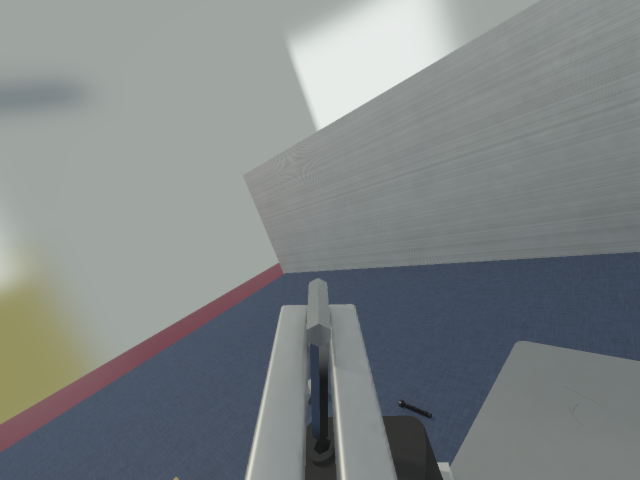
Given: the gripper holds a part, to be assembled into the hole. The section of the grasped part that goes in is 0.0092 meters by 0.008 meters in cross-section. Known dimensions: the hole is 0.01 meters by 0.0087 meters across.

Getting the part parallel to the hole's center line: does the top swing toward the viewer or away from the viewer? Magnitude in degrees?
Away, 14 degrees

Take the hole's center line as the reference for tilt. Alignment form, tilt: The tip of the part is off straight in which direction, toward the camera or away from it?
The tip is off straight by 14° away from the camera.

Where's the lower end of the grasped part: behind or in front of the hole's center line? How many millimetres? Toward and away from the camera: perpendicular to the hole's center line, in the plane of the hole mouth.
In front, 2 mm

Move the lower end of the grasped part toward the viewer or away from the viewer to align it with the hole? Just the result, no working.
Away

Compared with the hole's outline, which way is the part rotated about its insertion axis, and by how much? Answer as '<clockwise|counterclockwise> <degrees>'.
counterclockwise 19
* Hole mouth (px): (322, 445)
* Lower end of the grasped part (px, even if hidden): (320, 433)
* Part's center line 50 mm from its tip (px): (318, 354)
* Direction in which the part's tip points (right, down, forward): [0.01, 0.95, 0.32]
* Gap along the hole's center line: 9 mm
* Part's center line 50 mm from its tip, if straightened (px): (283, 351)
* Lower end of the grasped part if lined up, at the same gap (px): (316, 432)
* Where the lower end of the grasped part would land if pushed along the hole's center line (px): (325, 446)
